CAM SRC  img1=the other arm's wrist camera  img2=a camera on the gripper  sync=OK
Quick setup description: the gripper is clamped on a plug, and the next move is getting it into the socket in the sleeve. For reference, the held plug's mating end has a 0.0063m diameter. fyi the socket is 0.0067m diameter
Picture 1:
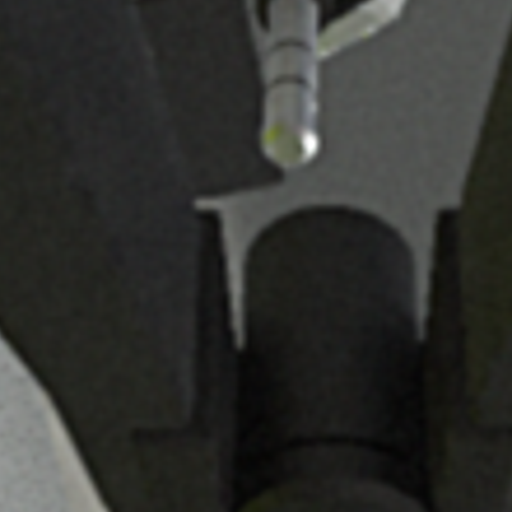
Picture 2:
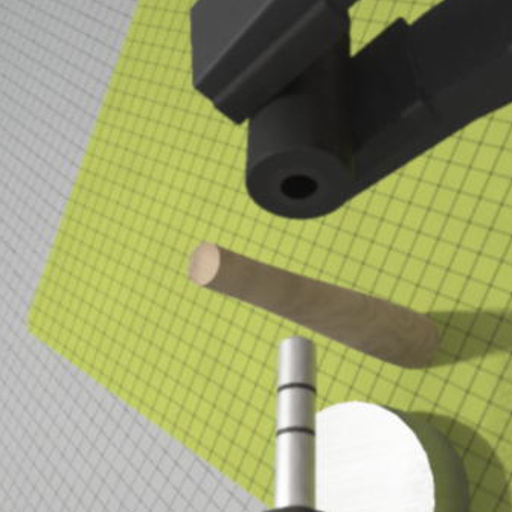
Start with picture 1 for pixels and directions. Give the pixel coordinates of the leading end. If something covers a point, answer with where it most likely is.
(289, 148)

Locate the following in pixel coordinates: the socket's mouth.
(329, 273)

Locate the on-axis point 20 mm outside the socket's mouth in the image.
(327, 155)

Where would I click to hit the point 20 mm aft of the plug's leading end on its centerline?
(292, 51)

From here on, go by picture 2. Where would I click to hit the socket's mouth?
(299, 187)

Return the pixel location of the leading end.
(297, 342)

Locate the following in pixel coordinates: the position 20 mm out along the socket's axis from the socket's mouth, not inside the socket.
(297, 285)

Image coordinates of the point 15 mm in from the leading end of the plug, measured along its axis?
(296, 425)

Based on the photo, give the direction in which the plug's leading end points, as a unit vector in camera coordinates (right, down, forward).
[0.00, -0.91, 0.41]

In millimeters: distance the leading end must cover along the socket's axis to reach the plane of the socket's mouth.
27 mm

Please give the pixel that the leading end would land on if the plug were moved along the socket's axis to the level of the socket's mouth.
(300, 210)

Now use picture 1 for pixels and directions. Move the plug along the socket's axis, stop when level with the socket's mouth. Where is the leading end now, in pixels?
(286, 302)

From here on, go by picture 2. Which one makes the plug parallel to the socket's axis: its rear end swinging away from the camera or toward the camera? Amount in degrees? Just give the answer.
1 degree away

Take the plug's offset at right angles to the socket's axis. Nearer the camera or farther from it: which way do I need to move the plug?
Nearer the camera.

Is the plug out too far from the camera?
Yes

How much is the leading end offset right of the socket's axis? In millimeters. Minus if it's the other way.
0

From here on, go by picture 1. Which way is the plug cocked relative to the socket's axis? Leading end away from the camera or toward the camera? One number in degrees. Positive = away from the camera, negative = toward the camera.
+1
